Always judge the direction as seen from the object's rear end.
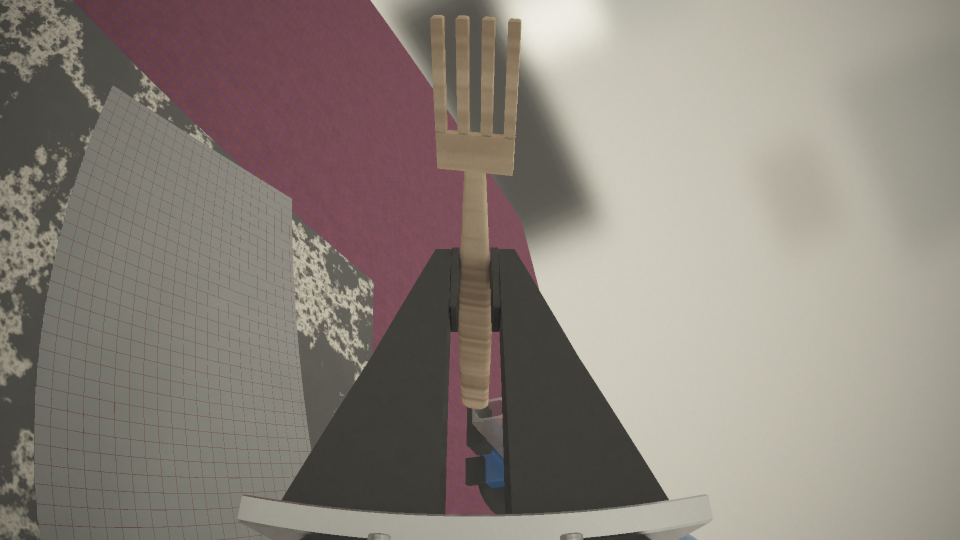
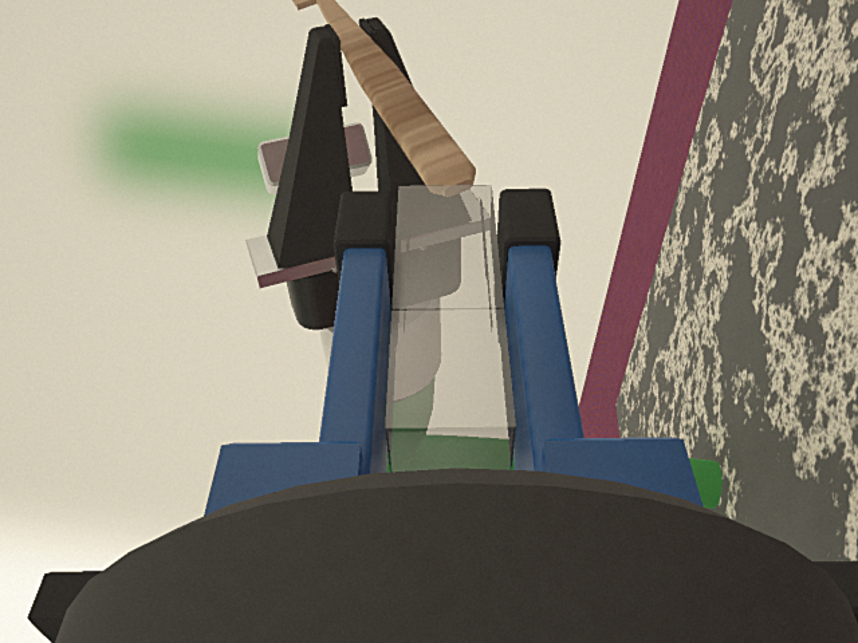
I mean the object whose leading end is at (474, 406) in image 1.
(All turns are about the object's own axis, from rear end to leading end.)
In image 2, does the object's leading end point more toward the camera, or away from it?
Toward

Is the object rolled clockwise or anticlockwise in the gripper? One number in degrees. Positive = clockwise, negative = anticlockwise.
10
